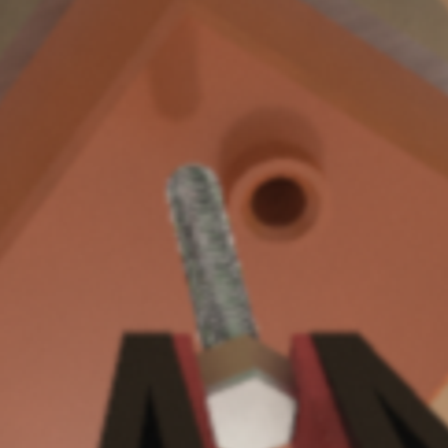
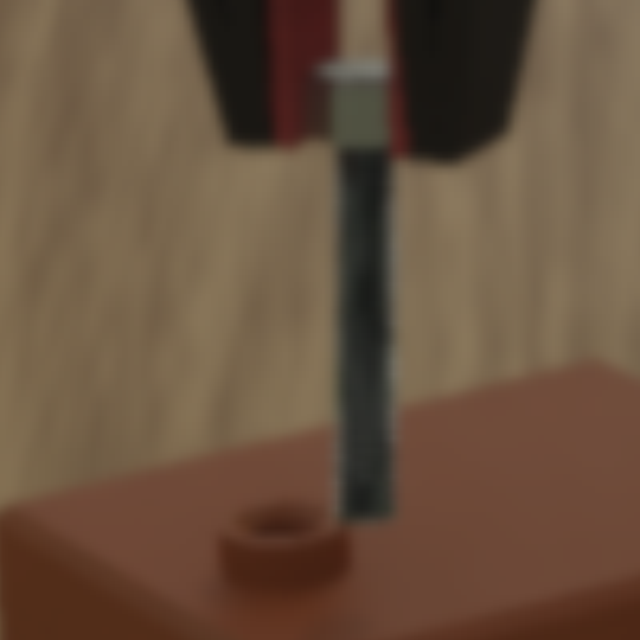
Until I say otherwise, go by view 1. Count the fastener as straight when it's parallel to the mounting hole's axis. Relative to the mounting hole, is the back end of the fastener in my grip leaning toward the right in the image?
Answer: No
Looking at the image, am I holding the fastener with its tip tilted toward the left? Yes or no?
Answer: No
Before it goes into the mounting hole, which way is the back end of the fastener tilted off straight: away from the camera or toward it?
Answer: The back end is tilted 5° away from the camera.
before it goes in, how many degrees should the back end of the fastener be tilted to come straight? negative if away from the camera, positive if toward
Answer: +5°
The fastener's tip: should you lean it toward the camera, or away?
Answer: away
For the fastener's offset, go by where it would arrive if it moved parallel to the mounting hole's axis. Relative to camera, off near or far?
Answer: Near
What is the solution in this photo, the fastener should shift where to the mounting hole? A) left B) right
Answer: B
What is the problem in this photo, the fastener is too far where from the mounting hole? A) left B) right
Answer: A
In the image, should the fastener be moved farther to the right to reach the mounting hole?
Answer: Yes
